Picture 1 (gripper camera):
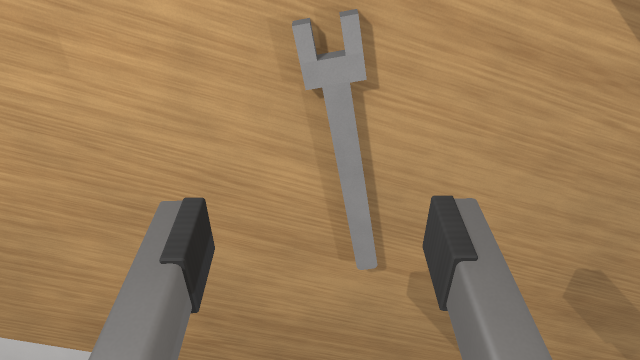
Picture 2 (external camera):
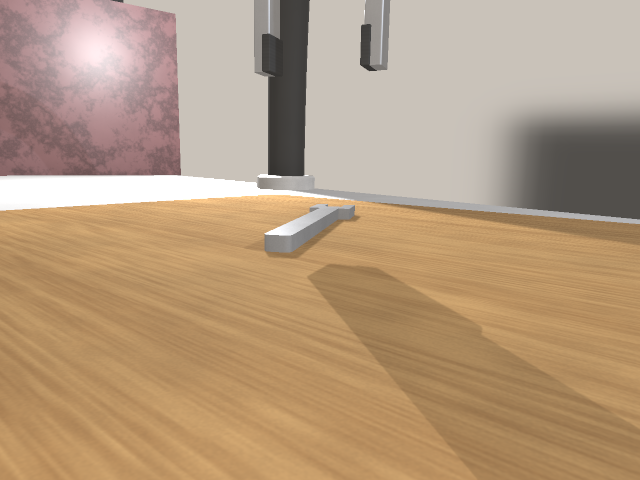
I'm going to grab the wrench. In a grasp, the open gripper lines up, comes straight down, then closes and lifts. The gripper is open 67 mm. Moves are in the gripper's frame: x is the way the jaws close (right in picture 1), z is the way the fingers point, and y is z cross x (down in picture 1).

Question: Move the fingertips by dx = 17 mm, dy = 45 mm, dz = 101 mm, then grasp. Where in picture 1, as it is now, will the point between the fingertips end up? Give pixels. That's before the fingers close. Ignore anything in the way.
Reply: (349, 163)

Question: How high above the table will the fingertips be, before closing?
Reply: 4 mm

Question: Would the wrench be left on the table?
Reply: No.

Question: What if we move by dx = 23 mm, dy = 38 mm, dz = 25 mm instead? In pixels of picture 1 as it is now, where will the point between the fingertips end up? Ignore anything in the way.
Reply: (374, 251)

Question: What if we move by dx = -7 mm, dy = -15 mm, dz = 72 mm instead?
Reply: (300, 82)

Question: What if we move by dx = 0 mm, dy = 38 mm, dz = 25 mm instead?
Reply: (318, 251)

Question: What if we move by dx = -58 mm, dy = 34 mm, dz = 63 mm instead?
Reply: (196, 189)
